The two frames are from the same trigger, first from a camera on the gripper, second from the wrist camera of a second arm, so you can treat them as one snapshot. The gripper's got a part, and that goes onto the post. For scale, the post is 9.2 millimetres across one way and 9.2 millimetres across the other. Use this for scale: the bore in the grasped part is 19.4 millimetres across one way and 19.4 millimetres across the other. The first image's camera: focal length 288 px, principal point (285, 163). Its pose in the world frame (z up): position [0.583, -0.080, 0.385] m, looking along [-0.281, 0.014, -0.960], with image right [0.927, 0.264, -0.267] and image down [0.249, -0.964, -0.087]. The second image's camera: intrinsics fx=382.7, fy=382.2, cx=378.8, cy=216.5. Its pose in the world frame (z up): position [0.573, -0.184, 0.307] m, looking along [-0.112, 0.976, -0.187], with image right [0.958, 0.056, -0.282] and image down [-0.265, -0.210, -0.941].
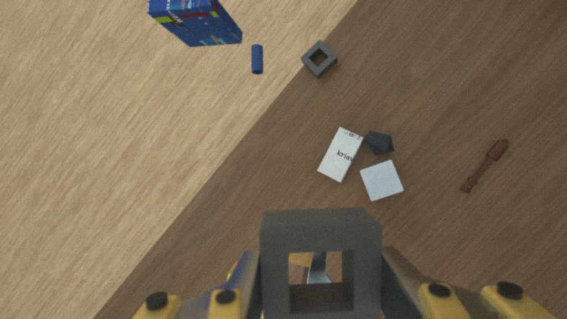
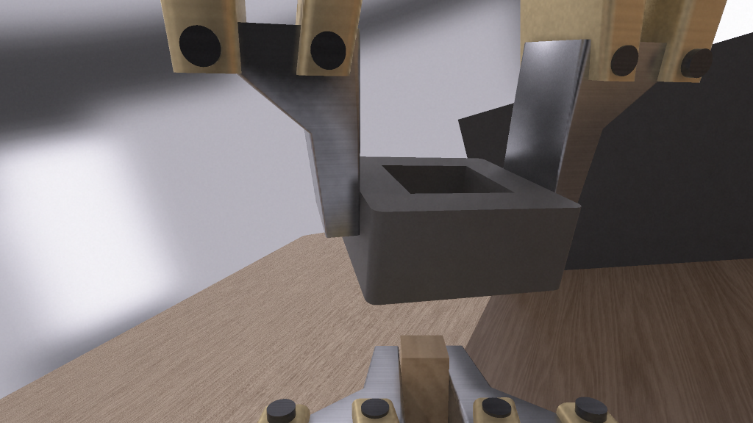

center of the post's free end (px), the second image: (423, 345)
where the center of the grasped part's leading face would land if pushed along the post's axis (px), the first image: (309, 245)
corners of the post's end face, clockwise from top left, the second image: (400, 335), (442, 335), (449, 358), (401, 357)
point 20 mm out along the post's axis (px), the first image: (305, 269)
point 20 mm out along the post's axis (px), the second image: (424, 251)

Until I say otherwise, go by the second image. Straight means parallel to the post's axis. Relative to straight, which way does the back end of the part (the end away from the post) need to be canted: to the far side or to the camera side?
Far side

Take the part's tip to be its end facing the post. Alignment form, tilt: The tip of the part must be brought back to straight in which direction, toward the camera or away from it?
The tip must be brought back 10° toward the camera.
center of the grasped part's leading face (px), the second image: (432, 250)
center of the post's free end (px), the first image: (302, 254)
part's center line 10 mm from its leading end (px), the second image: (438, 205)

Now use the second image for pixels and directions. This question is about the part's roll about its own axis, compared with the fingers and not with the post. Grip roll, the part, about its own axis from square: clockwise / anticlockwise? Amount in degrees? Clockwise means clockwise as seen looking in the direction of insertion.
0°

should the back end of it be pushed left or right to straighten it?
left

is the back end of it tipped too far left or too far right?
right
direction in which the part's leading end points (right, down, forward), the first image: [-0.04, -0.15, 0.99]
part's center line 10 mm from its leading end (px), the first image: (318, 272)
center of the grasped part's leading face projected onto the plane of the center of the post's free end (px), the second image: (431, 335)
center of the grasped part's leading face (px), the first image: (314, 257)

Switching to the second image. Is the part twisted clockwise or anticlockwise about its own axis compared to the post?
anticlockwise

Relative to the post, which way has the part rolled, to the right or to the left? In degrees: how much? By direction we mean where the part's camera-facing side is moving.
15° right

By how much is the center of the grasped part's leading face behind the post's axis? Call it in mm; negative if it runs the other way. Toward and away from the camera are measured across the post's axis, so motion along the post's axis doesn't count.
4.6
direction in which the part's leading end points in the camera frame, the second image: [-0.07, 0.93, 0.36]
